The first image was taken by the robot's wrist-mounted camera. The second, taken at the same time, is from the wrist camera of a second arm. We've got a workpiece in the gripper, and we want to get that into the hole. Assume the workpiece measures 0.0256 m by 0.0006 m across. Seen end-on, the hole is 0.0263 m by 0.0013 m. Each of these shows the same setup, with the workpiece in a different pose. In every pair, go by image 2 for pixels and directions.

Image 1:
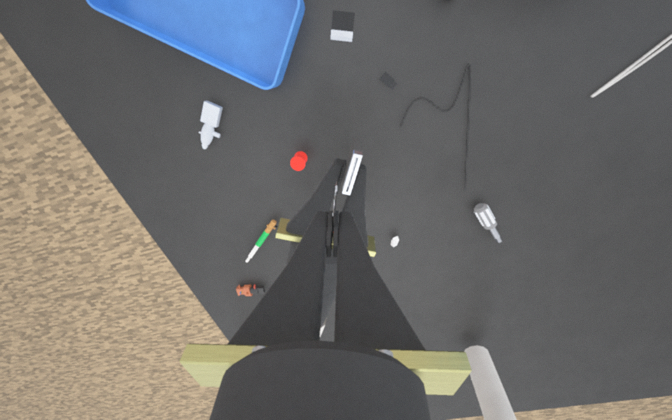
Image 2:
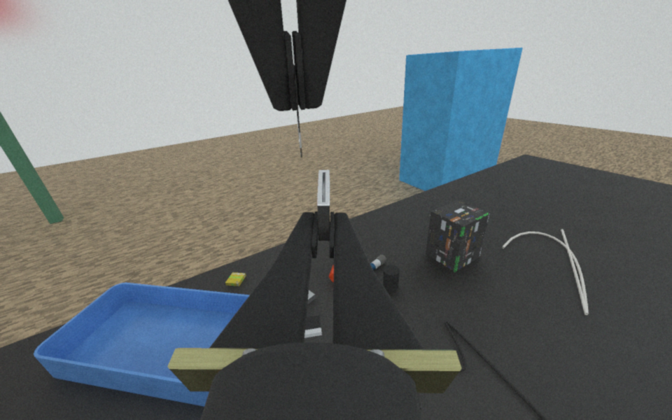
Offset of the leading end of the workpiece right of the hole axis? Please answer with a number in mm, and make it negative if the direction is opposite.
-9.8
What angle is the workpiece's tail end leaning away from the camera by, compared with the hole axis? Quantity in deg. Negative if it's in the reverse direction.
+3
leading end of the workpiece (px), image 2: (300, 144)

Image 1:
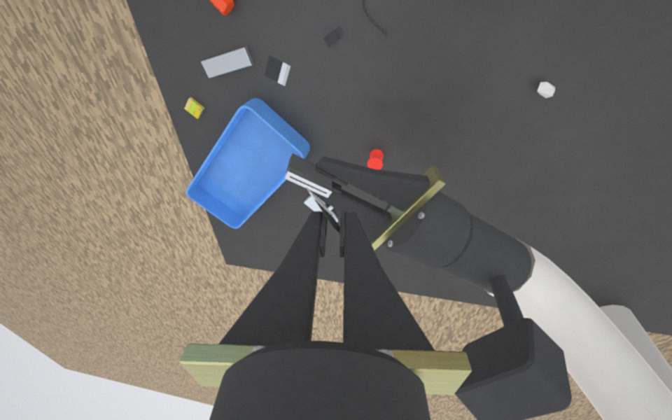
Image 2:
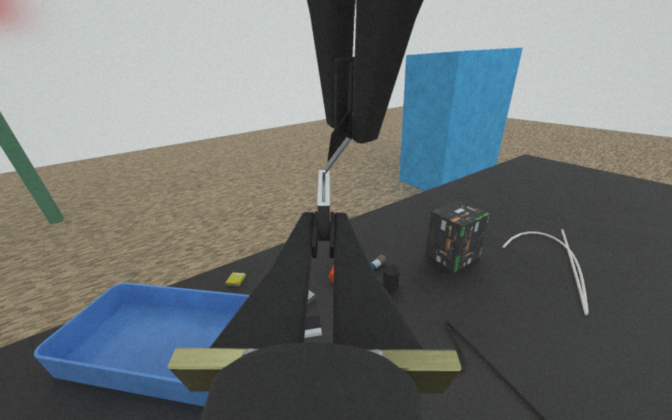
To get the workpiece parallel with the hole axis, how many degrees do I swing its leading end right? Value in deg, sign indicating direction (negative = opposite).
+5
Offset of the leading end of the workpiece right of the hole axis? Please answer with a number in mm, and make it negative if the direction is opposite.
+8.3
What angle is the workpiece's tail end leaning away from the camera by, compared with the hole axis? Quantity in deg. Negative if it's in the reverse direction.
-32
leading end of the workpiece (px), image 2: (341, 152)
